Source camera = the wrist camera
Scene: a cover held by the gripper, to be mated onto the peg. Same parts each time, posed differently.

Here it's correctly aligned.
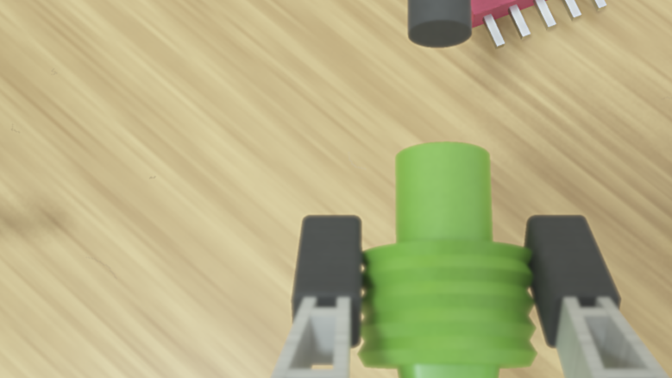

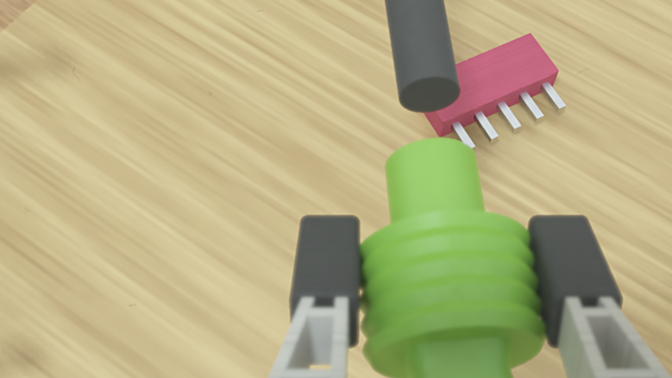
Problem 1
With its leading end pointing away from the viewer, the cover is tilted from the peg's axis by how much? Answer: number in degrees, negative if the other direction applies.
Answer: 2.3

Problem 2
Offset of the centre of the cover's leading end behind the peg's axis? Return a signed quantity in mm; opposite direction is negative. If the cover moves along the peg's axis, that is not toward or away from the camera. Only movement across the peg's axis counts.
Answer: 0.6

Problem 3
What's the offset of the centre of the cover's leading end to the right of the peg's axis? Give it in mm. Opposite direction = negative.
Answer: -1.8

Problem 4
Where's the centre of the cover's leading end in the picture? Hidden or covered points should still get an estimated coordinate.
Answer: (430, 162)

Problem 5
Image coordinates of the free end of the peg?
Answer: (429, 95)

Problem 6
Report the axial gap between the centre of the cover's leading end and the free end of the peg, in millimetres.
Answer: 13.4 mm

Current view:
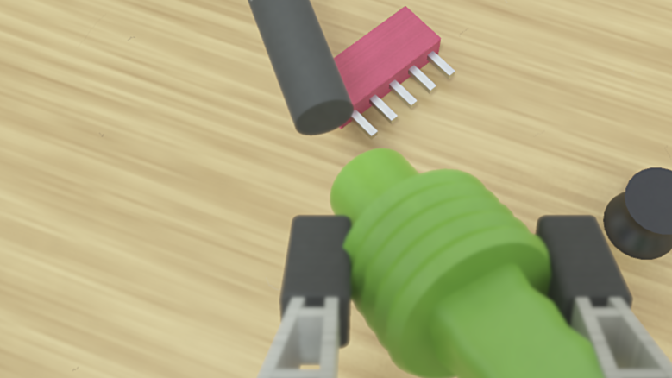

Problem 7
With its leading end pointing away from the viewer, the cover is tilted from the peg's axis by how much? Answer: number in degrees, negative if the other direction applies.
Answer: 23.3

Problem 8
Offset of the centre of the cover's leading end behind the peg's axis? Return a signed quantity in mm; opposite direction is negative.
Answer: 3.3

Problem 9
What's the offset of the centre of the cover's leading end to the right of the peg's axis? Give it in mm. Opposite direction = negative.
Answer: 3.0

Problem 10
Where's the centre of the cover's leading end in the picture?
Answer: (369, 186)

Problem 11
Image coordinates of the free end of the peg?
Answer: (324, 118)

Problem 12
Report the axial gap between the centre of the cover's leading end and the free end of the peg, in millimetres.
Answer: 14.4 mm

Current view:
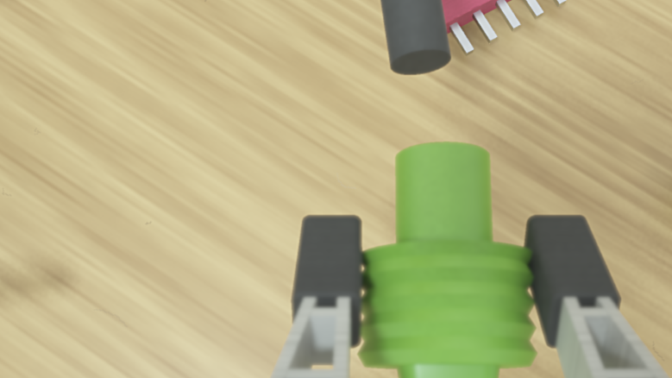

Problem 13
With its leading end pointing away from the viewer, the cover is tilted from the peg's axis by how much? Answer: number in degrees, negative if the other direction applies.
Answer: 1.3

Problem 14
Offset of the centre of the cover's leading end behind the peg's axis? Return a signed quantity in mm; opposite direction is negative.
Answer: -6.5

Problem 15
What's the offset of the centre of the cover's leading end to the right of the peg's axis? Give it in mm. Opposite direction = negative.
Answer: 1.2

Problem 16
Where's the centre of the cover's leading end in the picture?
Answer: (442, 155)

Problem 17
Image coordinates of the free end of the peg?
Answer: (420, 62)

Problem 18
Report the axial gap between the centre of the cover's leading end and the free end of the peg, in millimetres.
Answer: 20.0 mm

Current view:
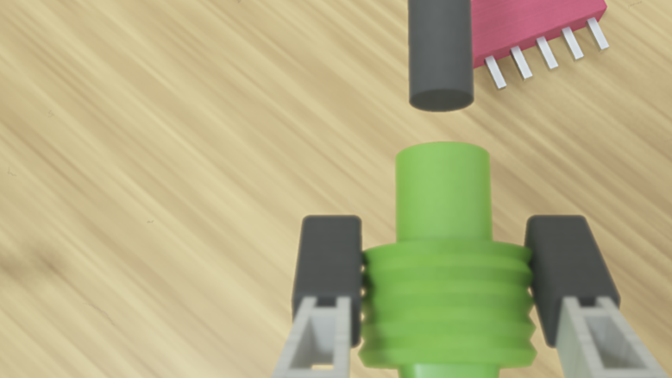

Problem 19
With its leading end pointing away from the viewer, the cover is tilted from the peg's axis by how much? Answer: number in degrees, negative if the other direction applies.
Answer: 0.2

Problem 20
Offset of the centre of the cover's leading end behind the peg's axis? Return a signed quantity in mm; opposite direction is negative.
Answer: -0.2

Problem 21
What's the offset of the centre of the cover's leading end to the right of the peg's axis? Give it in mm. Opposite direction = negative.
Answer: -0.1

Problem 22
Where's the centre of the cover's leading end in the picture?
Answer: (442, 155)

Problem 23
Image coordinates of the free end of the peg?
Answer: (441, 100)

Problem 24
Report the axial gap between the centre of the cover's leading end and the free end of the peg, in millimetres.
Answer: 10.0 mm

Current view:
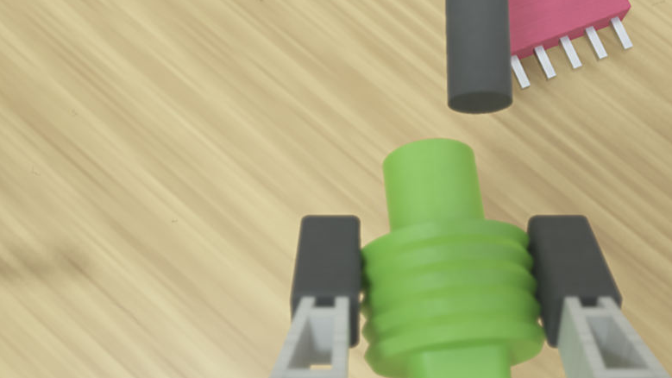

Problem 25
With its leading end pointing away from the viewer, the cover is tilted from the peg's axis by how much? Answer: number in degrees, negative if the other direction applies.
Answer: 9.9

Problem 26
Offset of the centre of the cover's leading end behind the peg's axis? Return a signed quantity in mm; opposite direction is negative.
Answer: 1.1

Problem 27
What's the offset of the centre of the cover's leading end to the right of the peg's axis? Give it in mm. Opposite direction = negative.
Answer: -9.2

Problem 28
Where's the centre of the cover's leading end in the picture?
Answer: (428, 159)

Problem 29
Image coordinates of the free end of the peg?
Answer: (479, 103)

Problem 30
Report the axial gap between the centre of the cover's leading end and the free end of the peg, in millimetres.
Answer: 9.7 mm

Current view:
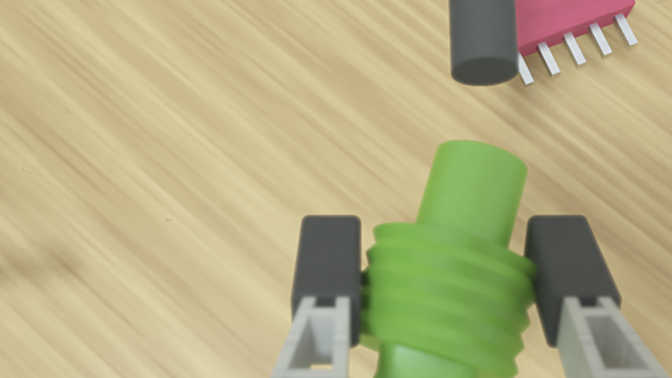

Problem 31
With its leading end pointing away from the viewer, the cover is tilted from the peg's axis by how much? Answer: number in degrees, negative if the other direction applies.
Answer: 2.6

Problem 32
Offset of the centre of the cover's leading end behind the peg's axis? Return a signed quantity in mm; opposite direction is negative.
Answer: 7.1

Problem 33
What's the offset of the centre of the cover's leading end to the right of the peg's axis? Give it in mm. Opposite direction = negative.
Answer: -1.0

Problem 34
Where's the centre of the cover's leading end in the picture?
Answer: (482, 159)

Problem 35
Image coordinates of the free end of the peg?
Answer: (484, 72)

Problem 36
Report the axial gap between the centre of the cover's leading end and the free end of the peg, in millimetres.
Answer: 12.9 mm
